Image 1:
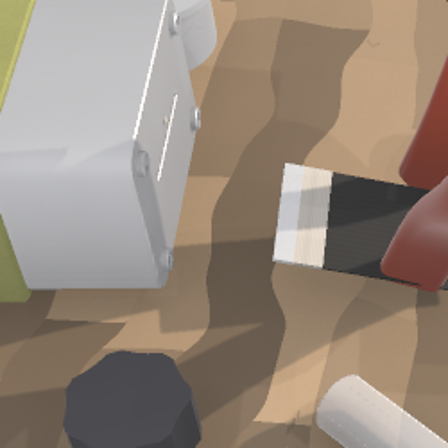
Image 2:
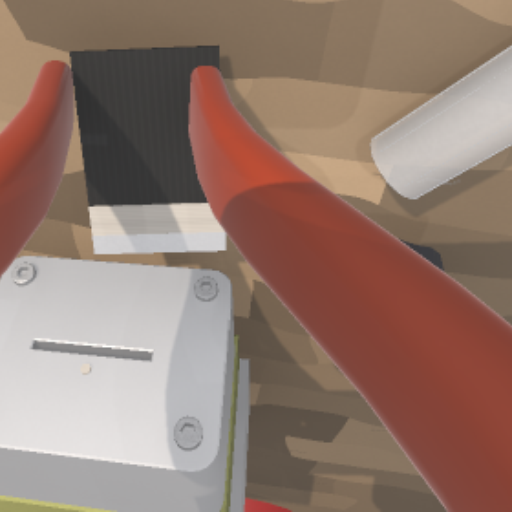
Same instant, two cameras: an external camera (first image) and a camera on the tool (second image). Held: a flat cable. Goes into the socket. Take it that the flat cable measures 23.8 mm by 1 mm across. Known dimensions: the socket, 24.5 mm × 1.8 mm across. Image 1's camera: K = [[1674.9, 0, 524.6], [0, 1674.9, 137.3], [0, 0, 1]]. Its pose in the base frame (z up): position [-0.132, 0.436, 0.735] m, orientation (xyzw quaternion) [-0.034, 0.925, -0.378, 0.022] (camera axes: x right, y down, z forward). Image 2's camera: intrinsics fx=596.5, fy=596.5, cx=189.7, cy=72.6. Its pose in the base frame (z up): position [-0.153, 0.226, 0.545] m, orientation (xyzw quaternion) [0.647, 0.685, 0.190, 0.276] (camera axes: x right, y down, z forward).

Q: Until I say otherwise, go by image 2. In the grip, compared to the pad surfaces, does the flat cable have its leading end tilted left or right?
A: Right

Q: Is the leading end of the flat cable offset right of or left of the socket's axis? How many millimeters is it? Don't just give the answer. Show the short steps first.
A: Leading end at [160, 250], socket at [91, 349]
Gap along the axis ≈ 23.8 mm
Pushed straight in, it lands at [171, 320]
Its miss has a component of 84.9 px right
Scale that way ≈ 5.06 px/mm
Offset = 84.9 / 5.06 = 16.8 mm
=> Right, 16.8 mm

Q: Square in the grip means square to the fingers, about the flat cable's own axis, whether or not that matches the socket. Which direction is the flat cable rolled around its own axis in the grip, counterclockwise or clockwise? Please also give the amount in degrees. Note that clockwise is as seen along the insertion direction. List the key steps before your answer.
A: Across its leading end, its midline runs from [95, 252] to [225, 249]
Square in the fingers, that would run from [94, 257] to [225, 244]
So it's rolled about 6° clockwise
=> Clockwise, 6°

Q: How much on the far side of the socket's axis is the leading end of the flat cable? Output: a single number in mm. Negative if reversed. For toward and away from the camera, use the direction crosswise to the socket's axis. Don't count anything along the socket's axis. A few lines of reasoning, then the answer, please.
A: Image 2: leading end at [160, 250], socket at [91, 349]
Image 1: leading end at [278, 211], socket at [167, 133]
Let g be the gap along the axis, d the offset away from image 2's camera, and s the offset to the right in image 2
s ≈ 16.8 mm
In image 2 it looks 10.4 mm out along the axis: 0.5 g + 0.86 d - 0.11 s = 10.4
In image 1 it looks 22.1 mm out along the axis: 0.98 g + 0.21 d - 0.08 s = 22.1
Solving: g = 23.8 mm, d = 0.4 mm
=> +0.4

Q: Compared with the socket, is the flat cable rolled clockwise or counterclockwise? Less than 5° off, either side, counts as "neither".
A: Counterclockwise

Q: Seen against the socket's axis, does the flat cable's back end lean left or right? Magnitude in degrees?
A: Right, 6°

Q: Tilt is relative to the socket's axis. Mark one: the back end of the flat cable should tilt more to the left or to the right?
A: left

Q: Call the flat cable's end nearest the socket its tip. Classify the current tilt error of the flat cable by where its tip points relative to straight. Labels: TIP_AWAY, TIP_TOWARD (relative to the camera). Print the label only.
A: TIP_TOWARD

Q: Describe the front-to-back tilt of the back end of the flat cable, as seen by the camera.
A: Leaning away from the camera
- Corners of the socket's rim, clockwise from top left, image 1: [175, 89], [176, 95], [158, 179], [157, 173]
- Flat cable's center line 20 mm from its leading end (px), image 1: [374, 227]
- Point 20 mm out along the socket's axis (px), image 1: [263, 132]
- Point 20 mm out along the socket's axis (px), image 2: [72, 293]
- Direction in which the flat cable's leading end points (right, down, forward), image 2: [0.05, 0.94, 0.35]
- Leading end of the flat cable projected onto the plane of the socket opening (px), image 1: [162, 211]

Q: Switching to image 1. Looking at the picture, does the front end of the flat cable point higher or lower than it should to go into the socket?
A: higher

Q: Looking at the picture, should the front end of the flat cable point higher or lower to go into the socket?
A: lower

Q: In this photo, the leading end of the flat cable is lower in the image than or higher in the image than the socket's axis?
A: Lower

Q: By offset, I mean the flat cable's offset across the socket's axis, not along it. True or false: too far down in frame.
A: True
